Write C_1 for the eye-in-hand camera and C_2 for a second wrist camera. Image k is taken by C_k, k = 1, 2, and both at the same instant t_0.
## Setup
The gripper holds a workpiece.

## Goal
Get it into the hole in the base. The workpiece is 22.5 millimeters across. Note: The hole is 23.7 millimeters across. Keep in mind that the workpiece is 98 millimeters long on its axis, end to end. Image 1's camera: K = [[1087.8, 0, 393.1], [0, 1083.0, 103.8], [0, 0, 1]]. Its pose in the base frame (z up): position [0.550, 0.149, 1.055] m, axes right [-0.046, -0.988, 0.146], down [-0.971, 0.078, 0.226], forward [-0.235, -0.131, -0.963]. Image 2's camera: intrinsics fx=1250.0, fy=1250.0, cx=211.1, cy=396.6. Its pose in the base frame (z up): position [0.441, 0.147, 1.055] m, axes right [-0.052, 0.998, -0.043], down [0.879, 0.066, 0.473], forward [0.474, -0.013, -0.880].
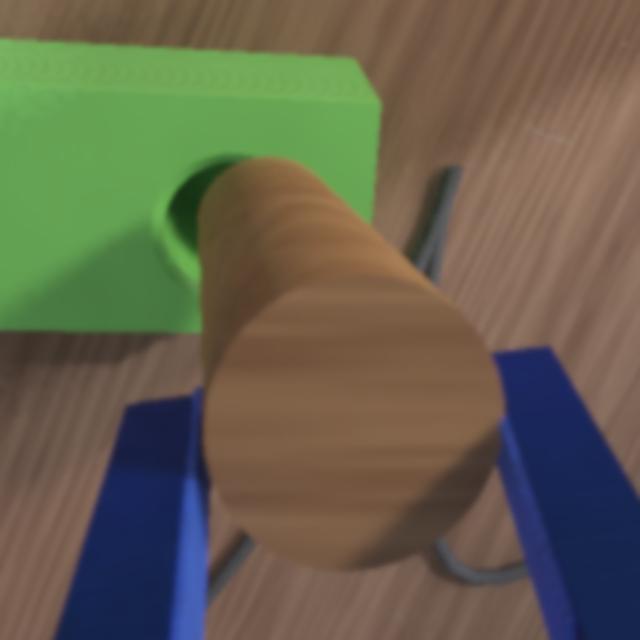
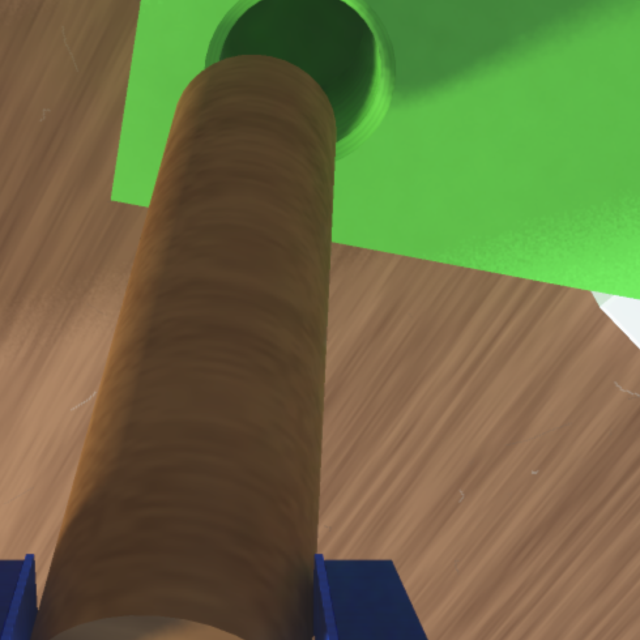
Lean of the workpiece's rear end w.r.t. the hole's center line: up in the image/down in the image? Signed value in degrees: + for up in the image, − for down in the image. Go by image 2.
-10

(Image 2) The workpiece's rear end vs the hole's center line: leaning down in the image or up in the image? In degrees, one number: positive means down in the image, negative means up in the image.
10

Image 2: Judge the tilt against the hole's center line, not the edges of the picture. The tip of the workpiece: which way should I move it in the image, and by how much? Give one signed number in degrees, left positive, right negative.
3°

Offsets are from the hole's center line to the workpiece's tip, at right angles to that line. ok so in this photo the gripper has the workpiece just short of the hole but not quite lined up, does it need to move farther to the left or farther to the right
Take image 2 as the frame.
farther to the right

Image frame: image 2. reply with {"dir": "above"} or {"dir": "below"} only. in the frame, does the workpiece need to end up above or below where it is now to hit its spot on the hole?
{"dir": "above"}

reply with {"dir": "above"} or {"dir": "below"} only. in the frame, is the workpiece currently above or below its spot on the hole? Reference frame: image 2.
{"dir": "below"}
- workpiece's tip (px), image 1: x=268, y=224
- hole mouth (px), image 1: x=232, y=229
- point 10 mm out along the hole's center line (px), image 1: x=232, y=250
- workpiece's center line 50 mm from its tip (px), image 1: x=296, y=288
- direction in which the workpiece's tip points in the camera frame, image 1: [-0.18, -0.04, 0.98]
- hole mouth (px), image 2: x=299, y=76
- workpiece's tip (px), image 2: x=254, y=132
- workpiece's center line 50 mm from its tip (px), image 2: x=220, y=346
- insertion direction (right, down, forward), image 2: [0.04, -0.47, 0.88]
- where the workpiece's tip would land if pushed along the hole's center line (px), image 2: x=255, y=107
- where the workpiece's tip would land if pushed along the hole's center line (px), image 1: x=265, y=200

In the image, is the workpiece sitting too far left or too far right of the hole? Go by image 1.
Right

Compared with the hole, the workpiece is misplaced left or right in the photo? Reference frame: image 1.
Right
